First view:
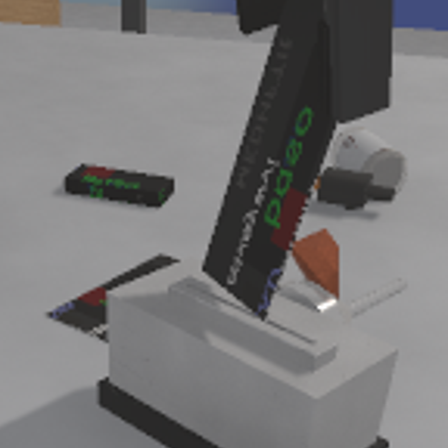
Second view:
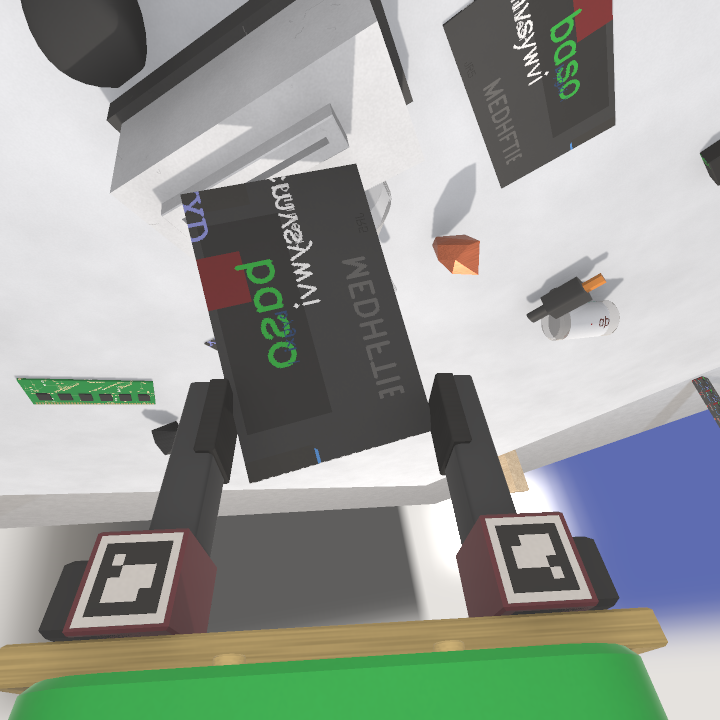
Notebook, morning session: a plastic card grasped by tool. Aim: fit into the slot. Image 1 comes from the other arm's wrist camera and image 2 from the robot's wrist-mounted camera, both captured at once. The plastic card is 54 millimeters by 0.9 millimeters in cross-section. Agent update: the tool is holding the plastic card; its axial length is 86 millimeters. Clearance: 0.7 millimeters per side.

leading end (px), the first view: (231, 293)
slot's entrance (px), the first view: (248, 312)
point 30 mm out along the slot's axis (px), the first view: (257, 221)
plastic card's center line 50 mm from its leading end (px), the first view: (285, 130)
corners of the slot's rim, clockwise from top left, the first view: (186, 285), (190, 283), (317, 342), (313, 345)
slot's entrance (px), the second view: (251, 183)
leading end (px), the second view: (271, 178)
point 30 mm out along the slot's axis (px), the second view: (255, 254)
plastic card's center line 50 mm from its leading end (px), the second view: (313, 334)
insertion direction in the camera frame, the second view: [-0.15, -0.88, 0.45]
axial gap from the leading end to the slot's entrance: 4.0 mm
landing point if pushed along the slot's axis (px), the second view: (270, 170)
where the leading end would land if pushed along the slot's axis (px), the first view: (230, 305)
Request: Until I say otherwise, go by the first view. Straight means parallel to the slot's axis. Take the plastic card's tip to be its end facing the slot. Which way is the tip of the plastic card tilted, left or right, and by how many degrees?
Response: Left, 14 degrees
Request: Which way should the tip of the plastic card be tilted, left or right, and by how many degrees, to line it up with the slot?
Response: Right, 14 degrees
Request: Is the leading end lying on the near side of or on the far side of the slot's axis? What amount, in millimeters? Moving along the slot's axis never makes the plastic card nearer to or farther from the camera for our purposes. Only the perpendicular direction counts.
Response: far side, 4.4 mm
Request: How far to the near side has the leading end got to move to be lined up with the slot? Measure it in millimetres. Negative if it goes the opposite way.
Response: +4.4
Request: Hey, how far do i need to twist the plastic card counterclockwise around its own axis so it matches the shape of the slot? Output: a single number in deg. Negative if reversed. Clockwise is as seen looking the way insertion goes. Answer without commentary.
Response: +28
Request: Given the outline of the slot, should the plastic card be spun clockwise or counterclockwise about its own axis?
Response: counterclockwise
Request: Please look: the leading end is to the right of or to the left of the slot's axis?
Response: left
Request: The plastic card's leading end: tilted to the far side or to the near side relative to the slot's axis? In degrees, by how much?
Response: near side, 15 degrees
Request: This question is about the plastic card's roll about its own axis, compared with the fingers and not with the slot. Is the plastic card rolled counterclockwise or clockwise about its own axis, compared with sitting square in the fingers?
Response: clockwise
